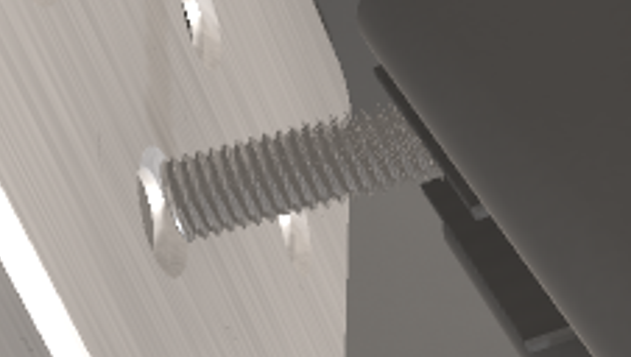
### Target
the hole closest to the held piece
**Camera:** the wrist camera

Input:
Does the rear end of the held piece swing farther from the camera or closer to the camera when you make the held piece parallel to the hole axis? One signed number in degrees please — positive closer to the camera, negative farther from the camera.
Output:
9

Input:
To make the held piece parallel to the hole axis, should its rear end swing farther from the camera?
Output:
no

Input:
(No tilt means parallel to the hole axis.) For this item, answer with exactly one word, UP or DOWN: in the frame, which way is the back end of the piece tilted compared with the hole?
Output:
UP

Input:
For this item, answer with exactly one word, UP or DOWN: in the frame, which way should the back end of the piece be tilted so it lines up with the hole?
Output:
DOWN

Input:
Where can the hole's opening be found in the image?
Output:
(164,210)

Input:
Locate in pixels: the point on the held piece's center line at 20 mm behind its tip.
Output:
(387,146)

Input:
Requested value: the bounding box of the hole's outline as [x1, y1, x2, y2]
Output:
[145, 163, 181, 259]

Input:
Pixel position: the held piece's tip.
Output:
(174,201)

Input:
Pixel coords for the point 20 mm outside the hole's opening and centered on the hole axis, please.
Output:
(381,187)

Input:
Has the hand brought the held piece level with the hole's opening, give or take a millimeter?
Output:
yes

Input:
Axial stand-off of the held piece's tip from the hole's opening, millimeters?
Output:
0.9 mm

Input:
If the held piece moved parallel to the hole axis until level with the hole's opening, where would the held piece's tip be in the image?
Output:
(165,202)
